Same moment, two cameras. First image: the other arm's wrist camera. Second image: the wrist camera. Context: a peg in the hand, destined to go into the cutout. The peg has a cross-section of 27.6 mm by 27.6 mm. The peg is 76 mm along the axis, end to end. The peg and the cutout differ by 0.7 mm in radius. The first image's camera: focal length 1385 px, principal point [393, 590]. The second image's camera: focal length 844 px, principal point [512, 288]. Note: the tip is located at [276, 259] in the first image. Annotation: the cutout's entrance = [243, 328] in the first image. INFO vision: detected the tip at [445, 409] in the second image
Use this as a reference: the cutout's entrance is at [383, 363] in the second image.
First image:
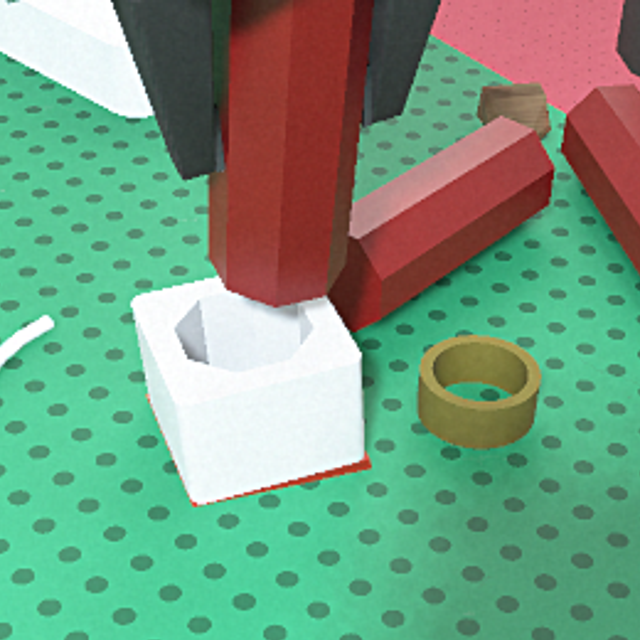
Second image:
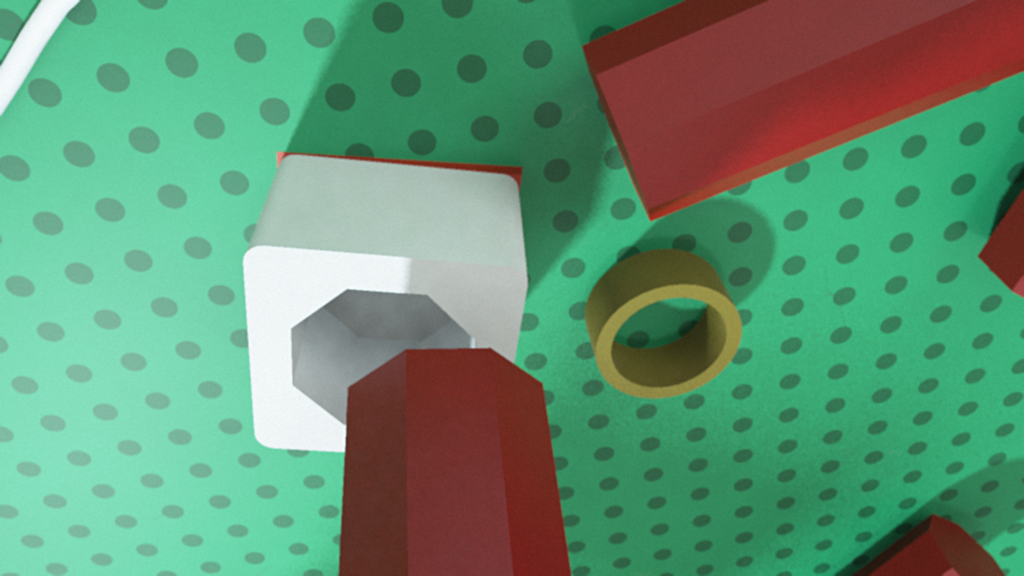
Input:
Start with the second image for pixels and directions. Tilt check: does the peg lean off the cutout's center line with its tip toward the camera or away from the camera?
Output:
toward
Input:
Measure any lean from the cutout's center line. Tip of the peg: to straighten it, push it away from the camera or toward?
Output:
Away
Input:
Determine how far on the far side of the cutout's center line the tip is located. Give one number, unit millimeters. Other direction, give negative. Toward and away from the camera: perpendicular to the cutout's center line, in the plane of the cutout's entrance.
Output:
-3.5
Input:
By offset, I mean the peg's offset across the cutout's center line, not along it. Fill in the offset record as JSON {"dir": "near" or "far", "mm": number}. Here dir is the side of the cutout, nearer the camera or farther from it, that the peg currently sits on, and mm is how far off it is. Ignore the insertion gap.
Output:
{"dir": "near", "mm": 3.5}
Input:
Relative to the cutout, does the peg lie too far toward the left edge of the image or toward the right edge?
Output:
It lies too far toward the right edge.
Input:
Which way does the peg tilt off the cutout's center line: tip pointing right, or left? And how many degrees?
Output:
left, 4.1°
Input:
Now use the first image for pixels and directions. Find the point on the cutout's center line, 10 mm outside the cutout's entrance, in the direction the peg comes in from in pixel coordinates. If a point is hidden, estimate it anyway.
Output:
[239, 290]
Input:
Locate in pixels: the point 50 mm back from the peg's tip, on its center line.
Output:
[288, 55]
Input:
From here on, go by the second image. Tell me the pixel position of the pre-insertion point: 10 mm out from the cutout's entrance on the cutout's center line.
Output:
[378, 407]
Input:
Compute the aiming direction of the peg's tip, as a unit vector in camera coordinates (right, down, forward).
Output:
[-0.09, -0.72, 0.69]
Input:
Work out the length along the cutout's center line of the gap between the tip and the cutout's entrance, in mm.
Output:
13.0 mm
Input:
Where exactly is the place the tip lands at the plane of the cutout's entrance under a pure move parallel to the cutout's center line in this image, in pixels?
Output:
[447, 351]
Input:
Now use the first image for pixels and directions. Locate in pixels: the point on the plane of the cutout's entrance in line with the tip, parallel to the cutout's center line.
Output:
[281, 308]
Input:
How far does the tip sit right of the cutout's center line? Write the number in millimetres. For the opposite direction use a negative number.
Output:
8.8
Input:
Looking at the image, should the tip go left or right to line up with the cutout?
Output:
left
